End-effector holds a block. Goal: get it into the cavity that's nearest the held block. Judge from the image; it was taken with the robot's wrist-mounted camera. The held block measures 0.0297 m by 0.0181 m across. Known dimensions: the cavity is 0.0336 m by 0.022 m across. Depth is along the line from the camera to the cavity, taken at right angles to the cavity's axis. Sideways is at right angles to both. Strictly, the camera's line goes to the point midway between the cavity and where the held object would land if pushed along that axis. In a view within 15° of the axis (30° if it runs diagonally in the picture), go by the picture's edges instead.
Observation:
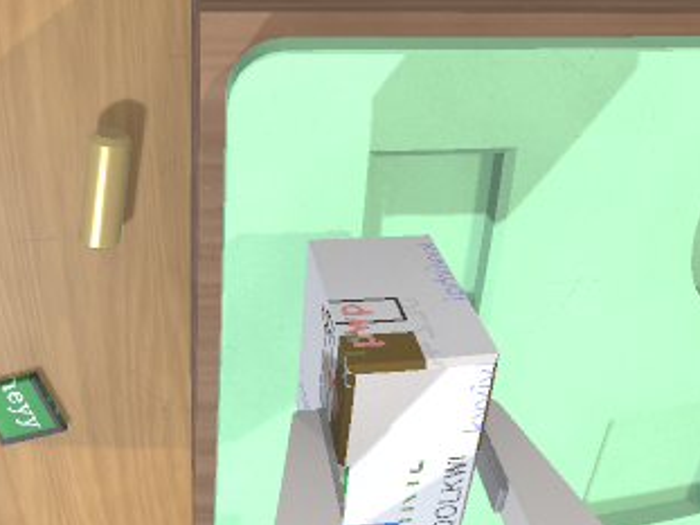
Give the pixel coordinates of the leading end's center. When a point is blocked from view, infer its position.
[359, 321]
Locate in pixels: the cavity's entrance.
[432, 250]
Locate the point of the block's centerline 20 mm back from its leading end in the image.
[388, 399]
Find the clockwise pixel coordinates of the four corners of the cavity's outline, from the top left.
[377, 160], [507, 156], [479, 328], [359, 335]
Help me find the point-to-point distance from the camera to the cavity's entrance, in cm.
15.3 cm
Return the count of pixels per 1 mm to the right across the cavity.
6.0
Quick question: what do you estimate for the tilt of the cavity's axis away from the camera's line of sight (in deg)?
34
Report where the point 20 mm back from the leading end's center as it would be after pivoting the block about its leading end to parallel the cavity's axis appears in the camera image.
[384, 403]
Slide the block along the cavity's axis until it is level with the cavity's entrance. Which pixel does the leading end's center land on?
[344, 271]
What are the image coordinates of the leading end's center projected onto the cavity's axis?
[456, 298]
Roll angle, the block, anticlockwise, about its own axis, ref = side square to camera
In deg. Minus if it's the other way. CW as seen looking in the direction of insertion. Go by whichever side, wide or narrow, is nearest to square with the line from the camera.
-22
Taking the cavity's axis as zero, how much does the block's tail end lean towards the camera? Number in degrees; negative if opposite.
+1
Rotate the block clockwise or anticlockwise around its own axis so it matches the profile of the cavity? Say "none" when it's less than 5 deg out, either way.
none
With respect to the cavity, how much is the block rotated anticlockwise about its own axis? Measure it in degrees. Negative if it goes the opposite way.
0
